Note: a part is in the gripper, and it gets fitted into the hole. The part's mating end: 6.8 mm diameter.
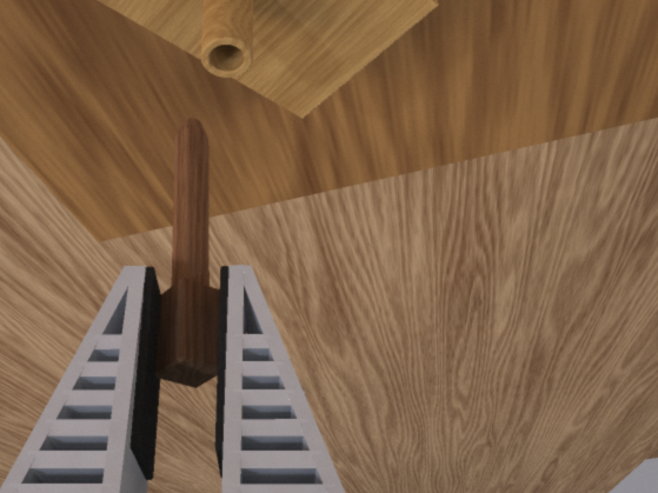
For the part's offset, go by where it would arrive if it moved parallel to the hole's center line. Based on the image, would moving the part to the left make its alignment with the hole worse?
Yes
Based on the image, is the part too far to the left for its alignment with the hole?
Yes
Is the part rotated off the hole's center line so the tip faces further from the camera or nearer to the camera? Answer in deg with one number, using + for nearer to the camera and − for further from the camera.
-0.2
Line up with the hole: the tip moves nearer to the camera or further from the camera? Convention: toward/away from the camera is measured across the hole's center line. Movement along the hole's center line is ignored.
nearer
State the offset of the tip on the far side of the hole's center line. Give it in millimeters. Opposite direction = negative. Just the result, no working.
4.6
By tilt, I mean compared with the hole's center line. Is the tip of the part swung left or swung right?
It's swung left.
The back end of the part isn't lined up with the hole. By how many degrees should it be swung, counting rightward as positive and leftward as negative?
-2.1°
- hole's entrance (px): [226, 59]
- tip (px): [191, 125]
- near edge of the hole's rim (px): [227, 45]
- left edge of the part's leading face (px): [182, 124]
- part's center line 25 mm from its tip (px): [190, 225]
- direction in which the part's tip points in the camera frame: [-0.03, -0.86, 0.50]
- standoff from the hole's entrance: 14.6 mm
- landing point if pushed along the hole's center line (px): [195, 73]
